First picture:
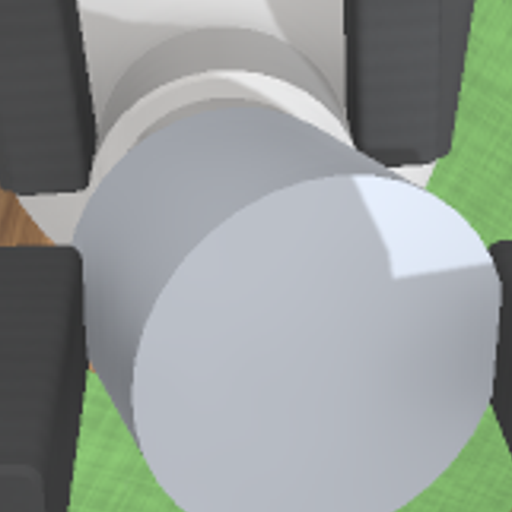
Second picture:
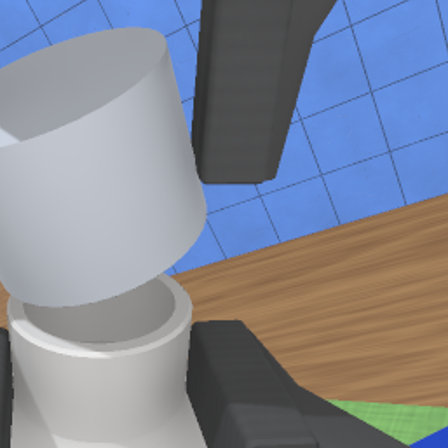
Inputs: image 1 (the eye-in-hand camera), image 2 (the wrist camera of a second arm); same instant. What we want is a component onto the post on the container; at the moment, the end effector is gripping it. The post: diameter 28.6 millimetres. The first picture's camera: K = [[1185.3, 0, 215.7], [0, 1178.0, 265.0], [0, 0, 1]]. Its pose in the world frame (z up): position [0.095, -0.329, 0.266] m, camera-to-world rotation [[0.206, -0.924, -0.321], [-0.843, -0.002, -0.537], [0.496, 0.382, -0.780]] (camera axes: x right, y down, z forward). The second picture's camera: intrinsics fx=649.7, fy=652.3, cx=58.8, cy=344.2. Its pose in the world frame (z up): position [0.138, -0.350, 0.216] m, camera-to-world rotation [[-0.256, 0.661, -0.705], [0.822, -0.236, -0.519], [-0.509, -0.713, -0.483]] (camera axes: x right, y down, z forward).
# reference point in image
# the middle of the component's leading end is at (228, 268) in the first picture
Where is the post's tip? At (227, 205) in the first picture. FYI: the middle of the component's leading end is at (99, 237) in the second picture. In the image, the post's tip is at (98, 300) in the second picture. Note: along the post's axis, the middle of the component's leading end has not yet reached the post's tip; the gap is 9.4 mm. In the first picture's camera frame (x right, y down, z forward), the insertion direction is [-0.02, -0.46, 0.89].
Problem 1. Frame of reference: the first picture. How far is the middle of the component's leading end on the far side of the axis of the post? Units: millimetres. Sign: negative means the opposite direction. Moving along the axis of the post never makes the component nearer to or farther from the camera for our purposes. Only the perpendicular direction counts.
2.6

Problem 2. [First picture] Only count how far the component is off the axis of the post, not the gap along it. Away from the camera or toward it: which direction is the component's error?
Away from the camera.
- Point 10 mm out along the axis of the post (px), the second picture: (98, 241)
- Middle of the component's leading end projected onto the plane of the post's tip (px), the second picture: (99, 291)
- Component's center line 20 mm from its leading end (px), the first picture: (310, 351)
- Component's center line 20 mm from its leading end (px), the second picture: (52, 111)

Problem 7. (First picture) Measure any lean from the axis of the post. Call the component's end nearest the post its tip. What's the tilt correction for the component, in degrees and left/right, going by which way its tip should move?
18° right
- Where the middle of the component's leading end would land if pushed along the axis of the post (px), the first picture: (226, 228)

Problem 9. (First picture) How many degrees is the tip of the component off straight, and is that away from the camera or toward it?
5°, away from the camera

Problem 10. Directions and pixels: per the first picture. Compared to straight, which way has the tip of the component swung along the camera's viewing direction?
Away from the camera
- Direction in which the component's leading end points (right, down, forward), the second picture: [0.34, 0.72, 0.60]
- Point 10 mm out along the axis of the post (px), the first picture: (230, 247)

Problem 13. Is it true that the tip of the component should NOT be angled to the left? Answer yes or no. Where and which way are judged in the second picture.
no
